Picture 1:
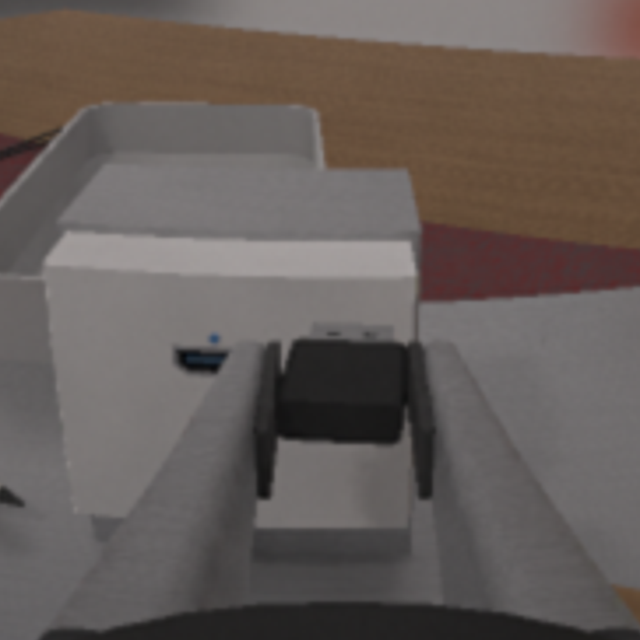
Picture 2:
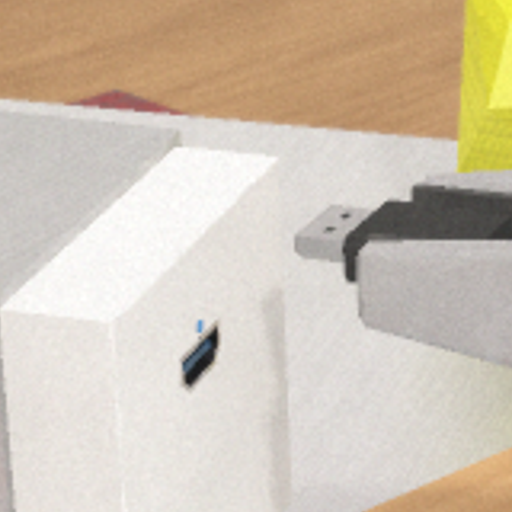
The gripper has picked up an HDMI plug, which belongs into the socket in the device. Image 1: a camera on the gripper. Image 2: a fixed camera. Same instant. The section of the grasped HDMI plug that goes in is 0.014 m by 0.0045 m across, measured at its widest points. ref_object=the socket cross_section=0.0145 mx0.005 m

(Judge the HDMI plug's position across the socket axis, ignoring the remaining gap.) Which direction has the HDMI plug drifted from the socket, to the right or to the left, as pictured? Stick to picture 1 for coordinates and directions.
It has drifted to the right.
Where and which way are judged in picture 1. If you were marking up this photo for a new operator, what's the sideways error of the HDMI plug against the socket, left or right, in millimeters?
Right, 24 mm
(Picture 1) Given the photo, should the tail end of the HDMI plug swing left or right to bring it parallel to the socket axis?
right
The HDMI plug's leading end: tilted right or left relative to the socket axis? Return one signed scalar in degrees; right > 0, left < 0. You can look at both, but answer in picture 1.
5
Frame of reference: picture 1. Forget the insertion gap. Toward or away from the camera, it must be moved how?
Away from the camera
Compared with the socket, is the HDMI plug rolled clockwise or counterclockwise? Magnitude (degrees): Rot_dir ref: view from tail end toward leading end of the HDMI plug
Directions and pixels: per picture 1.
0 degrees
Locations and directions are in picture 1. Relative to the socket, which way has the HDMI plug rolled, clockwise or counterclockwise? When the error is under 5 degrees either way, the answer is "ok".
ok
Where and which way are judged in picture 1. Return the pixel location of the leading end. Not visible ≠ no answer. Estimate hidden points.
x=353, y=334
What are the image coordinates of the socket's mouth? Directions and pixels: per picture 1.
x=215, y=362
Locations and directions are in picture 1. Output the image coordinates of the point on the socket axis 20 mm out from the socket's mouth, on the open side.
x=200, y=417
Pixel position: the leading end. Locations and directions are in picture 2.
x=312, y=232
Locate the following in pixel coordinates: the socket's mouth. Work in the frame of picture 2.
x=200, y=358
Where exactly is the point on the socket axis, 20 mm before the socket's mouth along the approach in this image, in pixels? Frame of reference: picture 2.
x=328, y=373
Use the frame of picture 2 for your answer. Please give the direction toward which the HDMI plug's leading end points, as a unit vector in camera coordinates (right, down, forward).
[-0.96, -0.15, 0.23]
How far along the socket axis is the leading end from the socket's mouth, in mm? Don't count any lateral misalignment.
9 mm
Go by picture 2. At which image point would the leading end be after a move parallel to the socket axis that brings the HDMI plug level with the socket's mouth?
x=255, y=226
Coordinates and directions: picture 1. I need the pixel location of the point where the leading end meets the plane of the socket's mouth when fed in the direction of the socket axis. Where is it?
x=353, y=311
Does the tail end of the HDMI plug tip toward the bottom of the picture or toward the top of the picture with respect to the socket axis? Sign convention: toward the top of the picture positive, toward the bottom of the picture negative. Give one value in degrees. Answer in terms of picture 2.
-1
